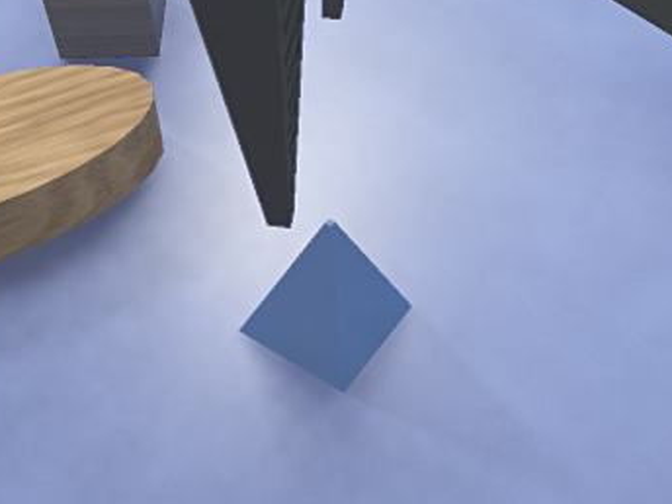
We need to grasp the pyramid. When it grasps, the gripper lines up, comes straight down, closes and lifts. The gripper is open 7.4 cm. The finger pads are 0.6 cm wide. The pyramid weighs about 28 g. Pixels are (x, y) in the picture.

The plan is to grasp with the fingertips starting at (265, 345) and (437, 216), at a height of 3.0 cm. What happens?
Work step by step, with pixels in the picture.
Way in: clear.
The fingers overlap it by 0.4 cm from their tips.
They meet a corner or a slope.
That's too steep for friction to hold.
Answer: It slips out as the fingers close.
